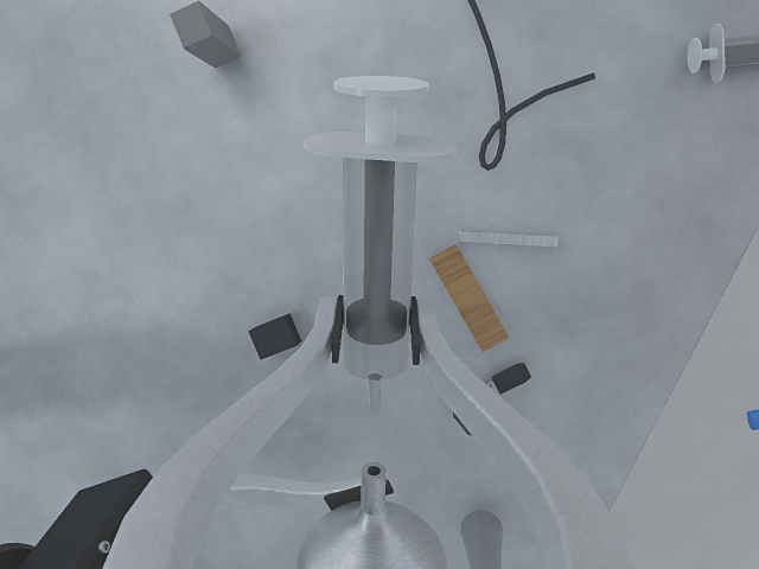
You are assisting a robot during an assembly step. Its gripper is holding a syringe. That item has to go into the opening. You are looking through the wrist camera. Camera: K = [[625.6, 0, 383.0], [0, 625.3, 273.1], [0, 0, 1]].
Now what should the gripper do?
Move the syringe 1.8 mm nearer to the camera. Then slide it straight in.
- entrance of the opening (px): (373,470)
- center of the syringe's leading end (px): (374,408)
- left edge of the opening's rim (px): (366,470)
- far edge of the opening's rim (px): (373,466)
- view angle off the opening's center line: 47.1 degrees
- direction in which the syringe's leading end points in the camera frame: [-0.02, 0.90, 0.43]
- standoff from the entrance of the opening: 23.8 mm
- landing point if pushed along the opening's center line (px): (373,466)
